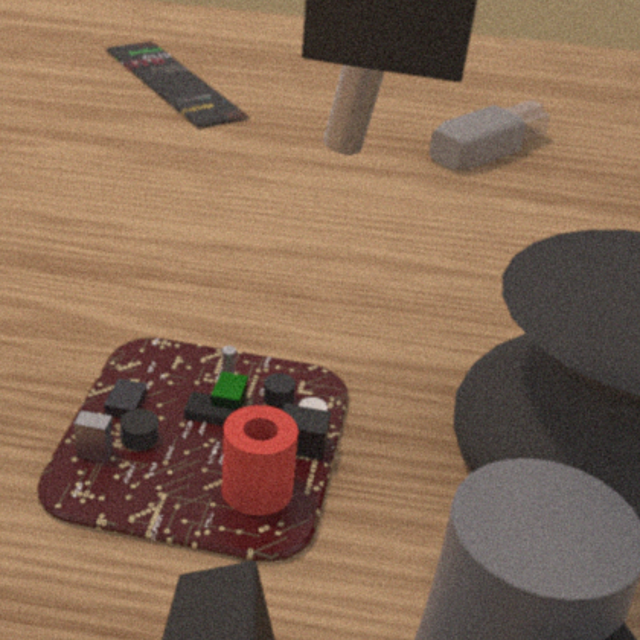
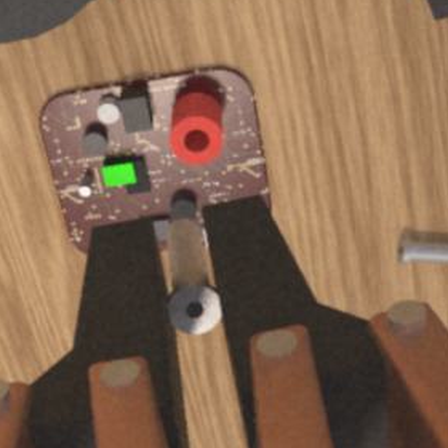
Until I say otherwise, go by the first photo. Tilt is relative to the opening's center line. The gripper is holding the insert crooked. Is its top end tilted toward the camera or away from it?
toward

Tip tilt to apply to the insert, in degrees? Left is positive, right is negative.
-8°

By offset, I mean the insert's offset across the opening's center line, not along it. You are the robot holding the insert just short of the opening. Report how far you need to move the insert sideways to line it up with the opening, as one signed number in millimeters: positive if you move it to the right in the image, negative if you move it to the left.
-10 mm

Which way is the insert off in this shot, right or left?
It's off to the right.

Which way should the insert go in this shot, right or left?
It should go left.

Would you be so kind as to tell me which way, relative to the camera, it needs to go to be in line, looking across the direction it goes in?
Away from the camera

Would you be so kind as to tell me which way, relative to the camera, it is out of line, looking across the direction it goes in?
Toward the camera
